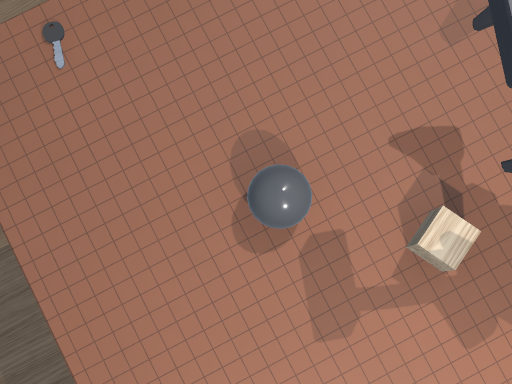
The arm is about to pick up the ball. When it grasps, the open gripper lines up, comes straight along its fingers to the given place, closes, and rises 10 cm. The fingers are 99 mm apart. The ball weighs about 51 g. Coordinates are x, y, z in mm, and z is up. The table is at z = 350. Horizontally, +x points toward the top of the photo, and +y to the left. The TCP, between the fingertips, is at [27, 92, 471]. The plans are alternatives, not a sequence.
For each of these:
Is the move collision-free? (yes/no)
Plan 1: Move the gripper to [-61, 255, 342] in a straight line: no
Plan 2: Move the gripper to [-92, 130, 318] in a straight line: no
